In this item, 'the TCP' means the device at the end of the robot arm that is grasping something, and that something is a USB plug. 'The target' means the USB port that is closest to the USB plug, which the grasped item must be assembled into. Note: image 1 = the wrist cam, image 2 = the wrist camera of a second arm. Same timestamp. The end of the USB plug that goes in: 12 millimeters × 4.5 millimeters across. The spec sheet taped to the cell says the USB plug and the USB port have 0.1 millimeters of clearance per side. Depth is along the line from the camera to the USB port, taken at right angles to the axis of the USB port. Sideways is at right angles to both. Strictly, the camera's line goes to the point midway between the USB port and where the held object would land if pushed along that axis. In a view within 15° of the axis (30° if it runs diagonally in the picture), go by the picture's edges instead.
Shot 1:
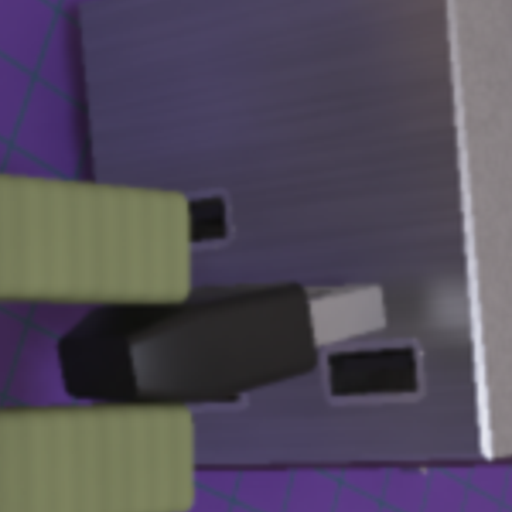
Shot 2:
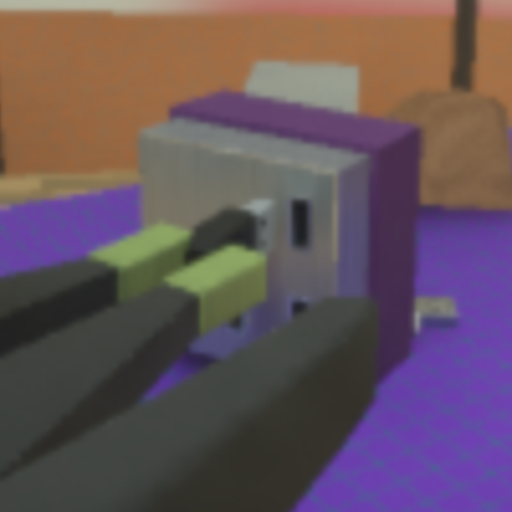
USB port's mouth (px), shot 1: (372, 372)
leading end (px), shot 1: (340, 307)
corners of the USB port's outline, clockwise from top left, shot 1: (327, 352), (414, 346), (418, 392), (331, 396)
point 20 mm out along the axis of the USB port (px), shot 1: (229, 385)
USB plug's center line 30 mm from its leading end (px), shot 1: (112, 364)
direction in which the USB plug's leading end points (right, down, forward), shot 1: [0.51, -0.22, 0.83]
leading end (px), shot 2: (265, 223)
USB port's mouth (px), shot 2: (300, 223)
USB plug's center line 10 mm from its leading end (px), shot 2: (245, 237)
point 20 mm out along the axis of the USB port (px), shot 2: (250, 251)
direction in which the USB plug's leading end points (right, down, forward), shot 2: [0.21, -0.31, 0.93]
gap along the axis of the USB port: 3.9 mm
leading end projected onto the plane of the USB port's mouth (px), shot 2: (274, 218)
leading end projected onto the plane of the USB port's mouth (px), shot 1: (365, 306)
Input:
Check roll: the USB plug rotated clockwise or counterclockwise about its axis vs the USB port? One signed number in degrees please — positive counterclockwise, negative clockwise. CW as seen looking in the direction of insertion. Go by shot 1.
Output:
-2.7
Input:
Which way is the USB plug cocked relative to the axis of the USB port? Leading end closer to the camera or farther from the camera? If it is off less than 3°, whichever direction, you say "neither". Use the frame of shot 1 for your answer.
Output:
neither
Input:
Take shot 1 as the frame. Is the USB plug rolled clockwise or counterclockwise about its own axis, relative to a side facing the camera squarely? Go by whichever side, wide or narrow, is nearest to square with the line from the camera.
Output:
clockwise
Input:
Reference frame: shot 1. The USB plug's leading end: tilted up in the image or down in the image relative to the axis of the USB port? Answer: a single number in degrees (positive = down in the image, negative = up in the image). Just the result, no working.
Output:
-7.9
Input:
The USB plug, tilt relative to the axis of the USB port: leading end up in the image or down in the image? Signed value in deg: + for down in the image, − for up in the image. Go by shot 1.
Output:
-7.9
